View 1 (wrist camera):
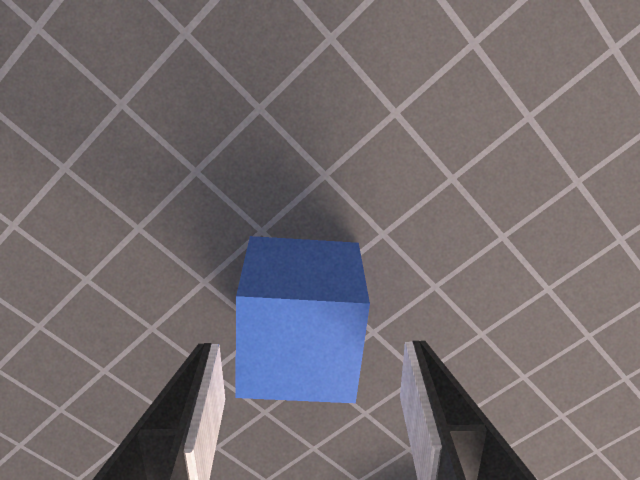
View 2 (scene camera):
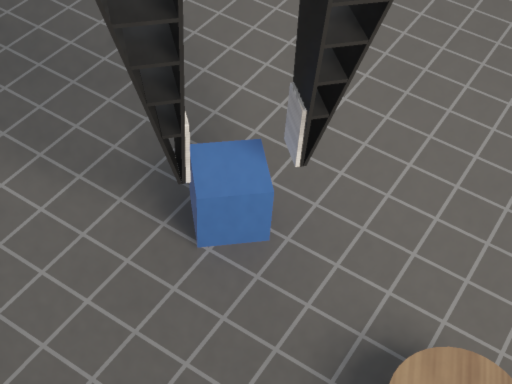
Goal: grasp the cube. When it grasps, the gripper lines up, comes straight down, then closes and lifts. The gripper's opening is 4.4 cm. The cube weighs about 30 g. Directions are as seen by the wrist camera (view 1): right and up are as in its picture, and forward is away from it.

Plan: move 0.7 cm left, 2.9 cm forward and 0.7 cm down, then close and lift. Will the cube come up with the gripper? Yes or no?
Yes
